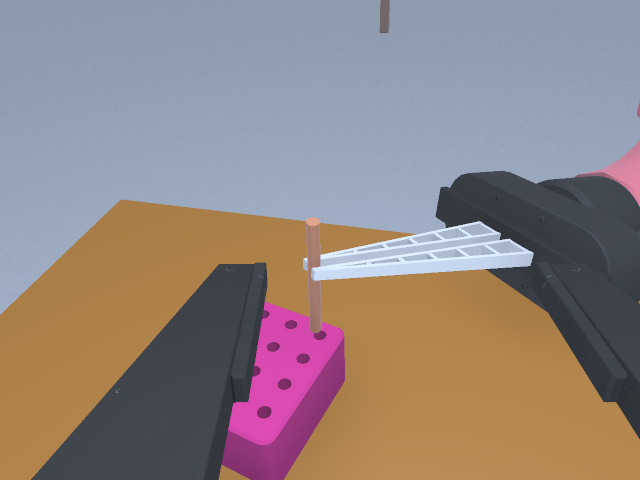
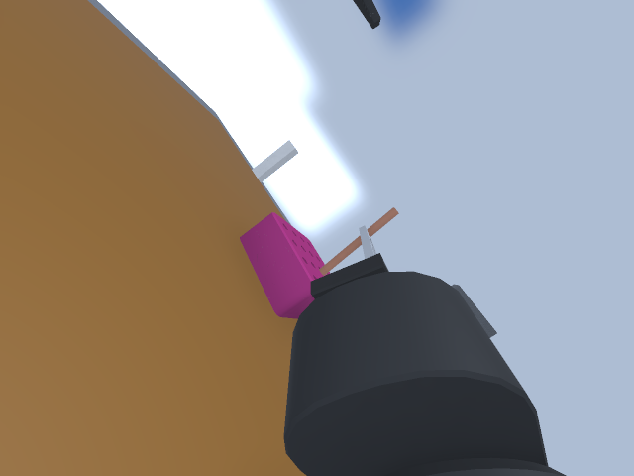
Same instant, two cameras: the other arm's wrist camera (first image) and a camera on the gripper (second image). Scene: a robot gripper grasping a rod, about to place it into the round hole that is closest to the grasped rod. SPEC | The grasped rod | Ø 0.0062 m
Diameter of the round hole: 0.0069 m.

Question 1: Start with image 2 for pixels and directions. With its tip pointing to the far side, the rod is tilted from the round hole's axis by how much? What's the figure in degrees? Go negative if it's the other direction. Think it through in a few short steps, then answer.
If it were straight, the rod would be seen about 80° from end-on
It's seen about 77° from end-on
Its tail end leans 80 - 77 = 3° to the near side, so its tip points to the far side
Answer: 3

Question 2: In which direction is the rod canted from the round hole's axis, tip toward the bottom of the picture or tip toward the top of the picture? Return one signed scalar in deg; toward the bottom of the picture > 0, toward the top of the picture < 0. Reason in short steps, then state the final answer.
Tip at [321, 272]
50 mm back along its center line: [372, 230]
If it were straight, that would be at [375, 233]
The difference has a component of 4.8 px toward the top of the picture
At about 1.35 px/mm, that's 4.8 / 1.35 = 3.6 mm
Its tail end leans asin(3.6 / 50) = 4° that way, so its tip points toward the bottom of the picture
Answer: 4

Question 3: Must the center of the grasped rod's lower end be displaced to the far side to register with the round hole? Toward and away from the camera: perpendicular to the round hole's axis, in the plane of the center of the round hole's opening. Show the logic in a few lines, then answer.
Image 2: tip at [321, 272], round hole at [315, 278]
Image 1: tip at [315, 328], round hole at [319, 335]
Let g be the gap along the axis, d the offset away from image 2's camera, and s the offset downward in image 2
s ≈ -1.5 mm
In image 2 it looks 6.6 mm out along the axis: 0.98 g + 0.21 d = 6.6
In image 1 it looks -2.1 mm across the axis (right is positive): -0.98 d + 0.19 s = -2.1
Solving: g = 6.3 mm, d = 1.9 mm
Answer: no
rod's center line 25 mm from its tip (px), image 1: [314, 295]
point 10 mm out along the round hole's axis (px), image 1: [319, 321]
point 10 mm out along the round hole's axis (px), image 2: [326, 271]
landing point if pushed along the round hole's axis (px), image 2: [315, 277]
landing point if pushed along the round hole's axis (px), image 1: [316, 337]
